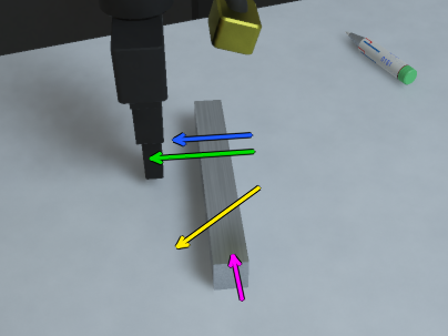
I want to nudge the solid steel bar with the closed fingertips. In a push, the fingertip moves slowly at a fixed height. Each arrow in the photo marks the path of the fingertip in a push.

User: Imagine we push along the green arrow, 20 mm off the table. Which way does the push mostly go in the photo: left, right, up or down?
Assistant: left

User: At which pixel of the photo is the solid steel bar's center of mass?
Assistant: (217, 183)

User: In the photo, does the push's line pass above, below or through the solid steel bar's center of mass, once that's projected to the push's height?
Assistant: Above it

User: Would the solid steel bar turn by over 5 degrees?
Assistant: Yes.
